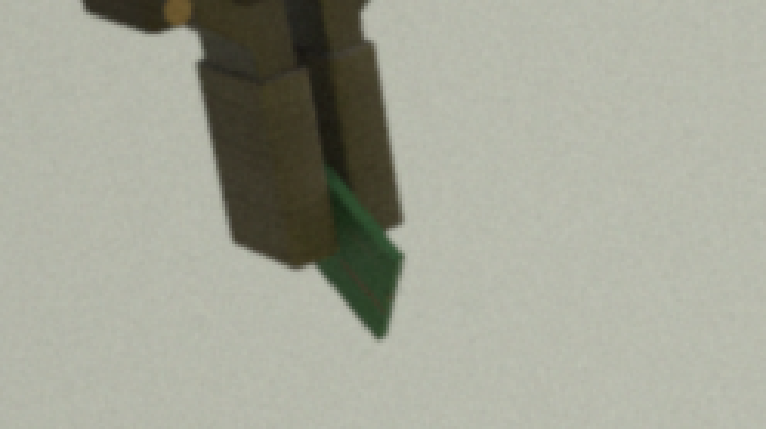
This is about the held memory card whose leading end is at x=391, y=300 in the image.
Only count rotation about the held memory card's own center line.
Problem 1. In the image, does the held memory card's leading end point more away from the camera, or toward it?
toward

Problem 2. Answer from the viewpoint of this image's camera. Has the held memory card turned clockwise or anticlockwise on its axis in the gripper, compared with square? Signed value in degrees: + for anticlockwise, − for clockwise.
+7

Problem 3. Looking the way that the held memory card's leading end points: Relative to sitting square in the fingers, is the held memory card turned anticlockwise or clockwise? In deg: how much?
7 deg clockwise

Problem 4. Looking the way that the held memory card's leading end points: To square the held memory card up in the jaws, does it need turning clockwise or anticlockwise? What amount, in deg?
7 deg anticlockwise
